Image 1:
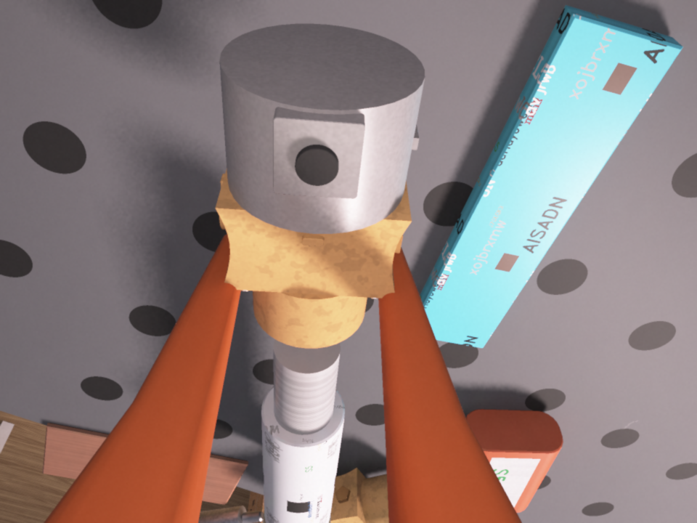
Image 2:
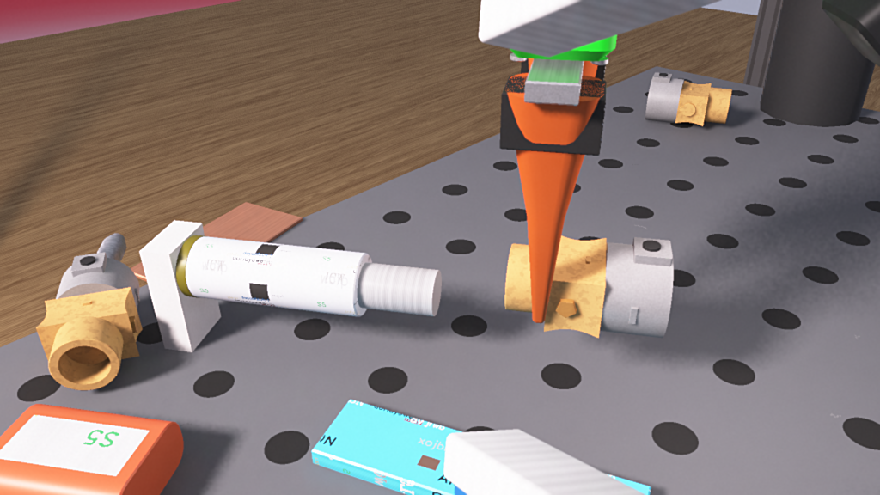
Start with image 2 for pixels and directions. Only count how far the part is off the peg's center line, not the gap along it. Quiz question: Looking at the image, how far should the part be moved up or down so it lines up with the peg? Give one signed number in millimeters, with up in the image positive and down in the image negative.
-9.5 mm

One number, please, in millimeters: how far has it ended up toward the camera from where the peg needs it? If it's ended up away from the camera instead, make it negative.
+6.4 mm

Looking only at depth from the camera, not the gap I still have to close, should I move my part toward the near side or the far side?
Toward the far side.

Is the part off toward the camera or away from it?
toward
